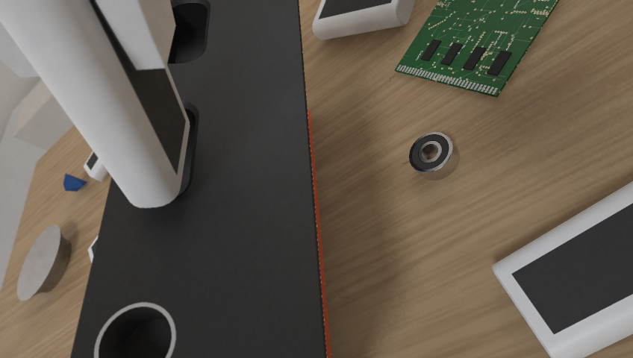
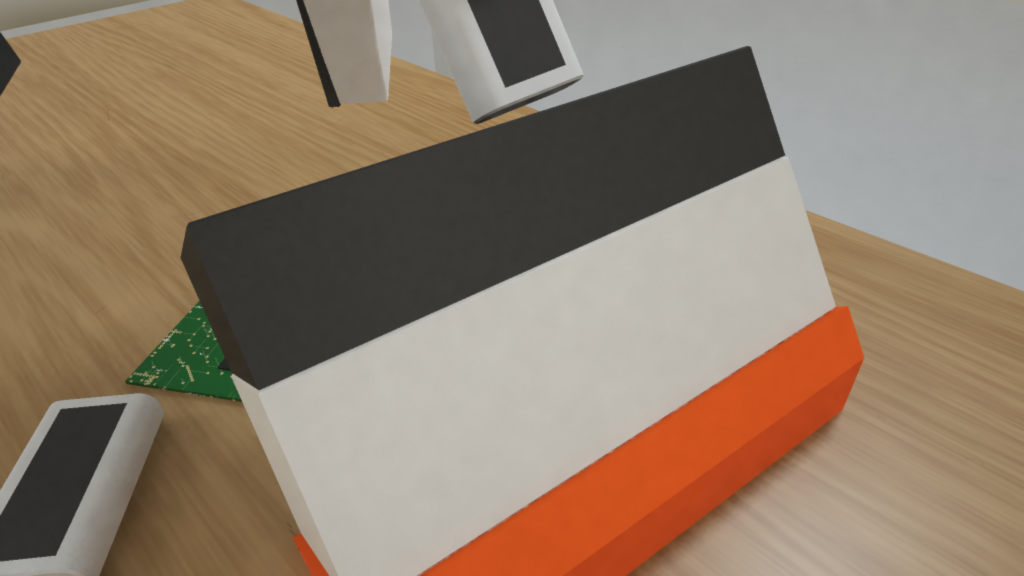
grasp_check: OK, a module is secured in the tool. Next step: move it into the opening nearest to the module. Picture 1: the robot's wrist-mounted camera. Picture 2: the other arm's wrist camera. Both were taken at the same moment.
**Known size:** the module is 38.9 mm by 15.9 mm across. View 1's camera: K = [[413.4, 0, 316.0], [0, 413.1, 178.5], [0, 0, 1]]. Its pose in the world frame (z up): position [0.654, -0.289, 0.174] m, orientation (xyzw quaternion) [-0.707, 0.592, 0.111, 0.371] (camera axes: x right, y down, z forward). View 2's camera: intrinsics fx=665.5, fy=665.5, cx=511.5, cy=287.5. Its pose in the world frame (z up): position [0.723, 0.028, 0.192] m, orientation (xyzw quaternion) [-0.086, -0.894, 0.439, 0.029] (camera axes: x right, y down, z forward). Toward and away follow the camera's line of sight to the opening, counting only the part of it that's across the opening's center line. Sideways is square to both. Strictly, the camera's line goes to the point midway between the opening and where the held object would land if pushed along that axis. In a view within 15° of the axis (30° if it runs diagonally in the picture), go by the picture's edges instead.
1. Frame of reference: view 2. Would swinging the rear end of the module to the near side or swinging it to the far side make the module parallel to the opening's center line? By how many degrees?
2.0 degrees to the far side
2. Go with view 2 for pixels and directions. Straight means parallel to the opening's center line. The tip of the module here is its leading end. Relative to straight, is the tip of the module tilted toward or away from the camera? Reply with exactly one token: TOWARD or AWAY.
AWAY
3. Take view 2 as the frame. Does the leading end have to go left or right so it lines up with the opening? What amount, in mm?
6.6 mm left
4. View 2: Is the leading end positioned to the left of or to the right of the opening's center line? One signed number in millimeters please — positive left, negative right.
-6.6
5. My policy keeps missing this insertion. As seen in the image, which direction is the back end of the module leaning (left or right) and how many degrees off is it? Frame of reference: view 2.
Left, 3.4 degrees
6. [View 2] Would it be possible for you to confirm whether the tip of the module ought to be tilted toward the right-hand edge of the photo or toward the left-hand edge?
It ought to be tilted toward the left-hand edge.
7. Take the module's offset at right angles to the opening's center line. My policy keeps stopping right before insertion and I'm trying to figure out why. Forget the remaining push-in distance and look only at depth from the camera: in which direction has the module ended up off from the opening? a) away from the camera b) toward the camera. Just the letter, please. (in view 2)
a
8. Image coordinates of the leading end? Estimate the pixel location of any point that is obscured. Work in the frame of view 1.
[161, 158]
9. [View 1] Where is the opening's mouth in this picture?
[165, 147]
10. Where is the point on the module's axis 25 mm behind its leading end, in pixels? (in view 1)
[132, 101]
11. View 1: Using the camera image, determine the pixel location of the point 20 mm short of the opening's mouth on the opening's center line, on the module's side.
[144, 109]
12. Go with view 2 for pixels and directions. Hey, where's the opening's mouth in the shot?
[515, 126]
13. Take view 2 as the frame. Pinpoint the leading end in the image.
[530, 100]
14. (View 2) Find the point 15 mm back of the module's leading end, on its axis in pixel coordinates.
[510, 53]
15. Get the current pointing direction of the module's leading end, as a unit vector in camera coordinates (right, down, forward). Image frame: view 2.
[0.41, 0.90, 0.15]
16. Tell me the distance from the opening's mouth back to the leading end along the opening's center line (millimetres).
6.2
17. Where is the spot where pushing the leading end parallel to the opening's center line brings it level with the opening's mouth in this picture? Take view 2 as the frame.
[537, 120]
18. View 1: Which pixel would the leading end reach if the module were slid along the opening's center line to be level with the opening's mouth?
[167, 168]
